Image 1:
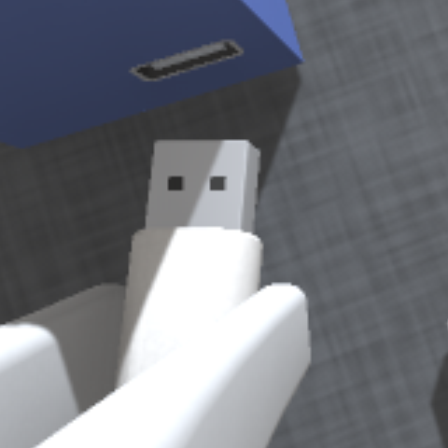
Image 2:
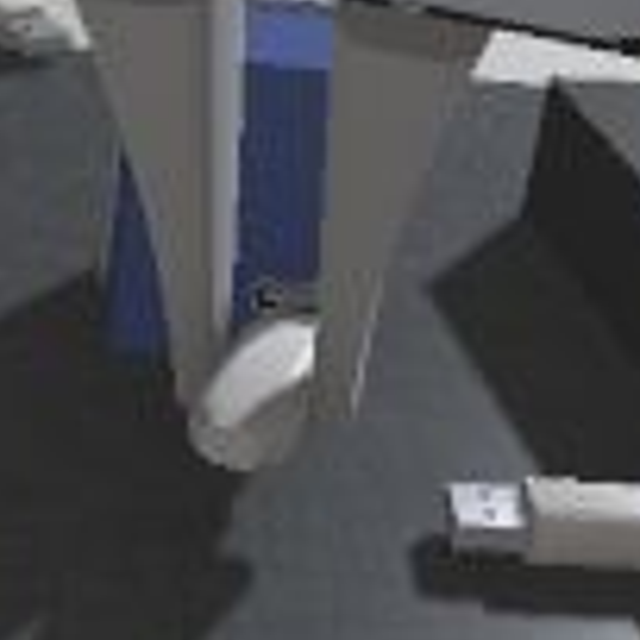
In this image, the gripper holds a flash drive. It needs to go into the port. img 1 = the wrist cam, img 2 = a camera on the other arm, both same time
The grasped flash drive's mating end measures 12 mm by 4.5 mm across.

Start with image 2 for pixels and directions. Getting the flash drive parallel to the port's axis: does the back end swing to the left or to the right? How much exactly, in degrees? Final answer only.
Right, 15 degrees
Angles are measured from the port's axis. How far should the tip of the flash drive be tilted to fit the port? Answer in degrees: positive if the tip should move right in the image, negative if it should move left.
-15°
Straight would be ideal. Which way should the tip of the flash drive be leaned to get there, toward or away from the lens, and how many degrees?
Toward the lens, 12°
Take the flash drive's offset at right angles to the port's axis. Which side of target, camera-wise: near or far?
Near.
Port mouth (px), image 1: x=188, y=60
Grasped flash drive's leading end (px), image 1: x=208, y=145
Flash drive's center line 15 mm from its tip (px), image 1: x=196, y=259
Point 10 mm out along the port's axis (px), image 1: x=208, y=131
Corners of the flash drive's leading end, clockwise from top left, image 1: x=153, y=140, x=248, y=140, x=260, y=150, x=169, y=150
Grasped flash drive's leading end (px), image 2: x=301, y=325
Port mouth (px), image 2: x=293, y=298
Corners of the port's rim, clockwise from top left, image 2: x=259, y=282, x=330, y=288, x=326, y=313, x=255, y=307
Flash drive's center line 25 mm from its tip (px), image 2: x=269, y=379
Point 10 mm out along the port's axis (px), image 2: x=298, y=326
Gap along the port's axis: 12.3 mm
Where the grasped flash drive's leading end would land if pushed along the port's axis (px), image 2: x=294, y=290
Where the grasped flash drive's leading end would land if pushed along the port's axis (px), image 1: x=183, y=57
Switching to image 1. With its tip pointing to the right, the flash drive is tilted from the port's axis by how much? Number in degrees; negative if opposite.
19
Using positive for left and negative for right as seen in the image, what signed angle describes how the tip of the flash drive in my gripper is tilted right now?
-19°
